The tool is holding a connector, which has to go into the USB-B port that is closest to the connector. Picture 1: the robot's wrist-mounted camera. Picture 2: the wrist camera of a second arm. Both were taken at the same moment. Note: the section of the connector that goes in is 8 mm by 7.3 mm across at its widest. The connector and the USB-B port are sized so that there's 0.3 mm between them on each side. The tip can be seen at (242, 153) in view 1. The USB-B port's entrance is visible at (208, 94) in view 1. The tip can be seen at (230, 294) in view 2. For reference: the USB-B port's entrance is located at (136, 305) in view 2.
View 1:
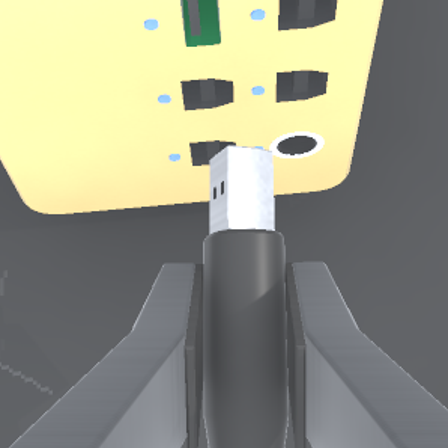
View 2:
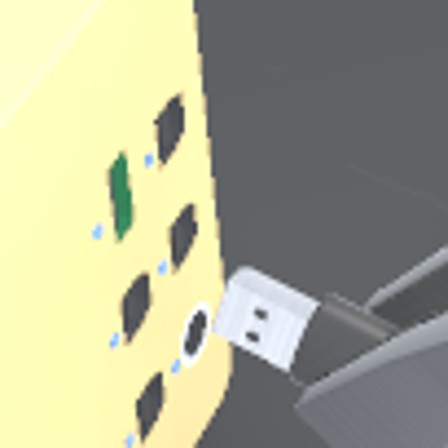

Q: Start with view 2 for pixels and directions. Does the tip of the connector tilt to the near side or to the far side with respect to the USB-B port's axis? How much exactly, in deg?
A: 6.7 deg to the near side
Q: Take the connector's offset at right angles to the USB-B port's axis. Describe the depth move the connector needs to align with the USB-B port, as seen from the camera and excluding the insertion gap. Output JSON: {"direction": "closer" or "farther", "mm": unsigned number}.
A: {"direction": "closer", "mm": 1.3}
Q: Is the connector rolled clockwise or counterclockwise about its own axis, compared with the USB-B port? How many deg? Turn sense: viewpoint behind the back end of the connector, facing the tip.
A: 20.2 deg clockwise
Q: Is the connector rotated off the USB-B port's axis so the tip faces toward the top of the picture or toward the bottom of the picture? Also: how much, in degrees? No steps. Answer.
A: 12.1 deg up
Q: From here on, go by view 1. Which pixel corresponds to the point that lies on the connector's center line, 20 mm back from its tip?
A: (244, 293)
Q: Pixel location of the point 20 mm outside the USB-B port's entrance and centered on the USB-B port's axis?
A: (218, 213)
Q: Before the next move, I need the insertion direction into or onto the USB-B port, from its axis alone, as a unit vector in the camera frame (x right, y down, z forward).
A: [-0.08, -0.87, 0.48]
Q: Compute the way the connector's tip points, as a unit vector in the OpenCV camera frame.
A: [-0.01, -0.96, 0.27]
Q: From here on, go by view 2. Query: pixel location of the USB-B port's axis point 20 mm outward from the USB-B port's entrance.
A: (275, 342)
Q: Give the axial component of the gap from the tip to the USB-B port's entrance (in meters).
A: 0.0119
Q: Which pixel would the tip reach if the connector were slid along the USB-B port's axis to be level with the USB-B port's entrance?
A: (149, 273)
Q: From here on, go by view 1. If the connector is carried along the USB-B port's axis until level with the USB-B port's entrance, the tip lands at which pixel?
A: (234, 84)
